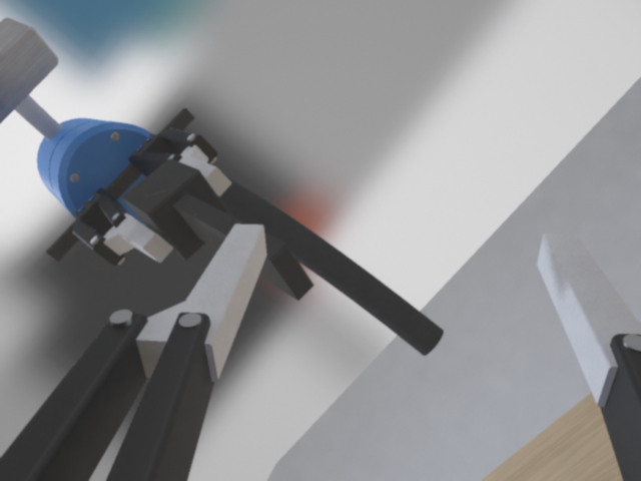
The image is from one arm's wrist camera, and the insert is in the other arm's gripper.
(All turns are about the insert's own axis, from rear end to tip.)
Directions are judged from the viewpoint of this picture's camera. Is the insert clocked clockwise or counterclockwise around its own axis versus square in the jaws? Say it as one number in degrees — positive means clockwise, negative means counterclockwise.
+8
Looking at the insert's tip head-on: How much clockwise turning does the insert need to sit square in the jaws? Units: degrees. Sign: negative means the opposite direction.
-8
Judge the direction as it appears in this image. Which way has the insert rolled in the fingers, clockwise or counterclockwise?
clockwise
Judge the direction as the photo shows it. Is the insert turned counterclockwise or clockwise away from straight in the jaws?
clockwise
